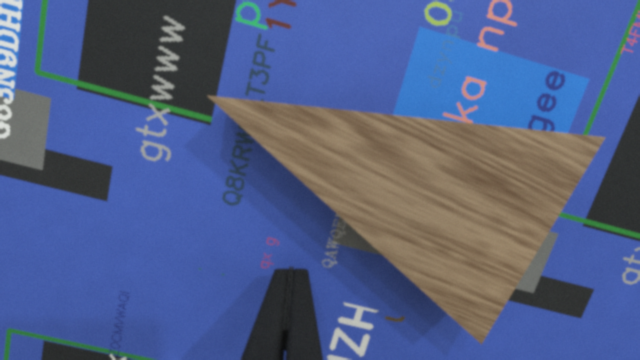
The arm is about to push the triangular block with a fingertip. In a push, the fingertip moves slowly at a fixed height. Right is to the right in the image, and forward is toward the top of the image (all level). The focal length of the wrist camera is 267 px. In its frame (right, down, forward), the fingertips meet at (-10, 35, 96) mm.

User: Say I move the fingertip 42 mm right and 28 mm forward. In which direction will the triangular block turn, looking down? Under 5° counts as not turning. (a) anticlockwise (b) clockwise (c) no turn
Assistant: c
